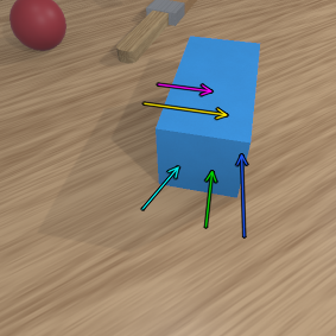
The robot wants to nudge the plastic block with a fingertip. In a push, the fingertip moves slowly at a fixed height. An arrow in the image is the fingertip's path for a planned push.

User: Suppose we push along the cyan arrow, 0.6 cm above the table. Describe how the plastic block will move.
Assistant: It slides along with almost no turn.
